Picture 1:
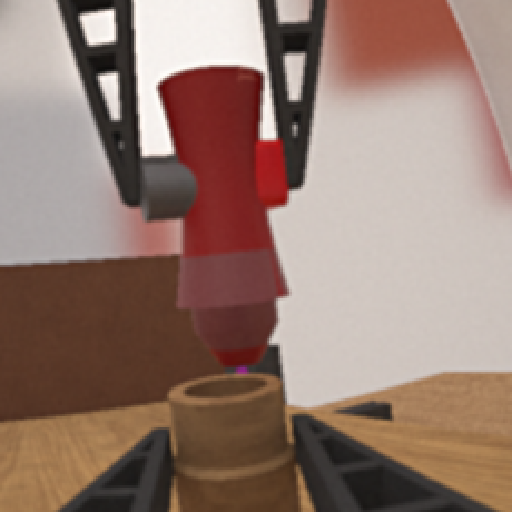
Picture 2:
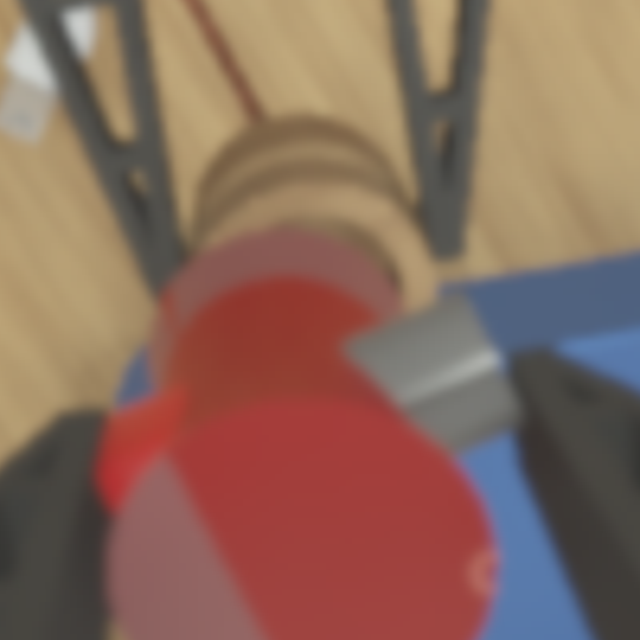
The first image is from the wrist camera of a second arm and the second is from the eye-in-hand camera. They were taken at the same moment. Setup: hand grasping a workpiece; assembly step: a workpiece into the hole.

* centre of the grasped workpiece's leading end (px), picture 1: (240, 362)
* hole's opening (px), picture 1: (224, 387)
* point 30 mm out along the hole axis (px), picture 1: (211, 267)
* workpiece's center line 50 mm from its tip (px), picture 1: (218, 160)
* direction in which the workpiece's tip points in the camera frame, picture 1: [0.11, 0.99, -0.04]
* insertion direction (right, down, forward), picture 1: [0.11, 0.99, -0.04]
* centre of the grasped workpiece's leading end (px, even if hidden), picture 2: (277, 315)
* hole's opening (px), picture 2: (315, 299)
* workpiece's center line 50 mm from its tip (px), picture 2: (293, 476)
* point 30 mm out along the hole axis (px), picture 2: (330, 378)
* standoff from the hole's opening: 6 mm
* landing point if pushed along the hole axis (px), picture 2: (276, 302)
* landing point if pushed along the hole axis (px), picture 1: (243, 385)
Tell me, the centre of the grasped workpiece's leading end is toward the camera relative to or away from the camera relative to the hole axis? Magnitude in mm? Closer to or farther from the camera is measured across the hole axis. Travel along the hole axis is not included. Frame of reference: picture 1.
0 mm
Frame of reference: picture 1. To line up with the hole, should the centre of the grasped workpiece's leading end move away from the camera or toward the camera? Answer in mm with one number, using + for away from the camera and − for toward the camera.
0
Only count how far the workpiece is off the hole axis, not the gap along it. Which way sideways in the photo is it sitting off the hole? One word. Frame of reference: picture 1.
right
